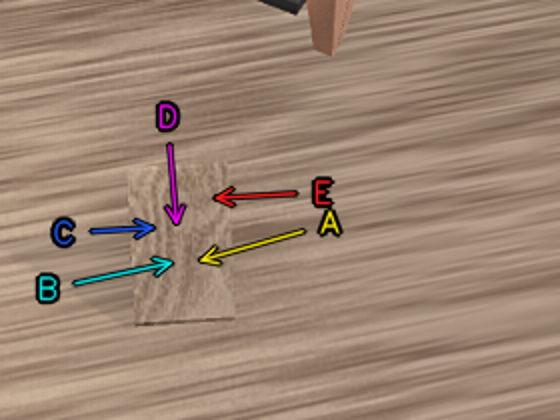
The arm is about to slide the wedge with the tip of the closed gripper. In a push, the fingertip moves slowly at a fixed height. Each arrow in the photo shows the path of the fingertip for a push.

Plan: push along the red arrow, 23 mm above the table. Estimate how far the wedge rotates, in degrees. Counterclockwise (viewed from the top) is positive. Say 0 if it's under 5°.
12
